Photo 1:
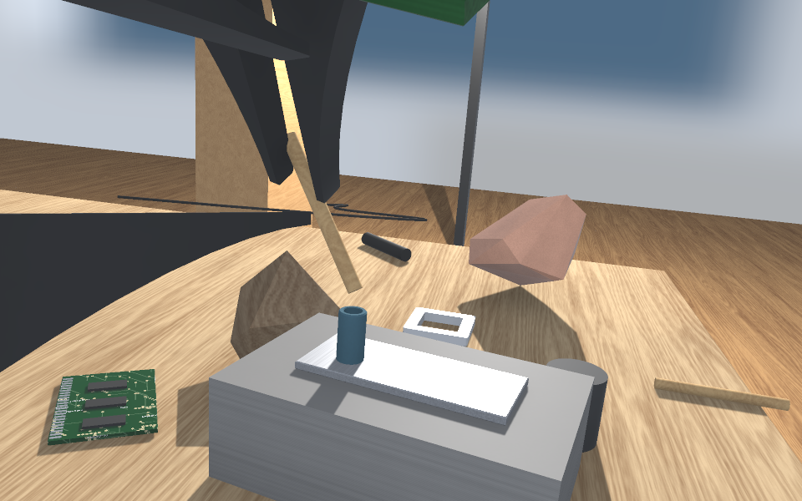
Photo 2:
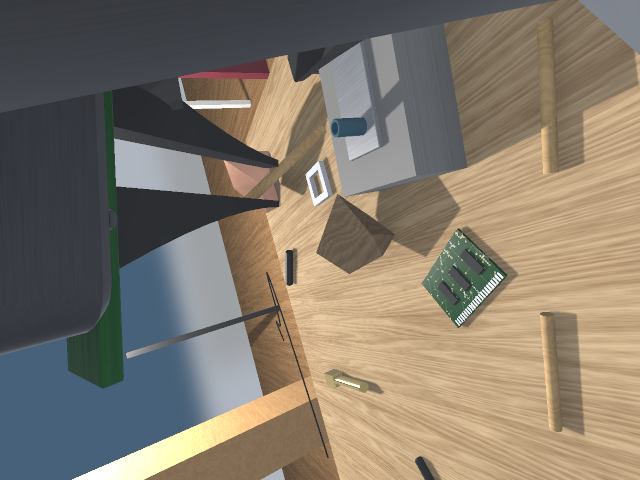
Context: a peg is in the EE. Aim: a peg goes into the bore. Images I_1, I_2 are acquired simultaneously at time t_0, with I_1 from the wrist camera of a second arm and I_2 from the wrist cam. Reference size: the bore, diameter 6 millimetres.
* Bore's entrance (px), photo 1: [353, 310]
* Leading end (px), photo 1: [355, 290]
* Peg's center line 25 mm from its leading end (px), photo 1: [324, 219]
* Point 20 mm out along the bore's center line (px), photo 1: [356, 250]
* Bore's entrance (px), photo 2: [334, 128]
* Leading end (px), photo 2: [322, 129]
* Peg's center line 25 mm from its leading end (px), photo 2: [288, 162]
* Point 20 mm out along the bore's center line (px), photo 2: [299, 130]
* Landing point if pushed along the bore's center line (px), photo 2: [334, 128]
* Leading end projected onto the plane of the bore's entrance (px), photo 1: [354, 309]
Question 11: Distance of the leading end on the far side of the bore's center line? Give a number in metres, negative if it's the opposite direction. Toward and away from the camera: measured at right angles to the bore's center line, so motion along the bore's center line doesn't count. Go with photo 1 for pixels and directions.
0.0007
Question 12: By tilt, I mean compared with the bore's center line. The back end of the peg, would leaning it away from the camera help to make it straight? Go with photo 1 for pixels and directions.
No
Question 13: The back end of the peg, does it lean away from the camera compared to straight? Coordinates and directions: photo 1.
Yes
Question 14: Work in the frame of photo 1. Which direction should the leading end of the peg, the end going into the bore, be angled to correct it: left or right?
left
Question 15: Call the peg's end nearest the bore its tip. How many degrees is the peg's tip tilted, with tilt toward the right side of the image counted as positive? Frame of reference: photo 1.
26.9°
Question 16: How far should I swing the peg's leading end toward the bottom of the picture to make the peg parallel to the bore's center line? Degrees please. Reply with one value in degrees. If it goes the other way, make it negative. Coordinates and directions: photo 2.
34.0
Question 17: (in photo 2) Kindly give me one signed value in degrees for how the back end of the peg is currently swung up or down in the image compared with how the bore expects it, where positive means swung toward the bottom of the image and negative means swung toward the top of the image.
+34.0°
